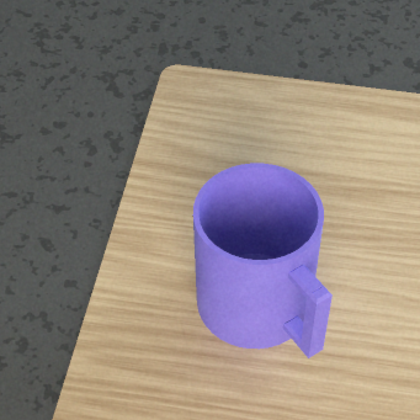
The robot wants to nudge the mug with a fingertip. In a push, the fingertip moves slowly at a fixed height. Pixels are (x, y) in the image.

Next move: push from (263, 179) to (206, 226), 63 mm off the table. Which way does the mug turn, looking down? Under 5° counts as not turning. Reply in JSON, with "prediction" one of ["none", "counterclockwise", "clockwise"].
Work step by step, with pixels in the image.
In the image, it goes mostly left.
The center of mass is at (261, 270). Projected to the push's height, it's at (262, 251).
The push's line passes above the center of mass.
Pushing left, above the center of mass, turns it counterclockwise.
Answer: {"prediction": "counterclockwise"}
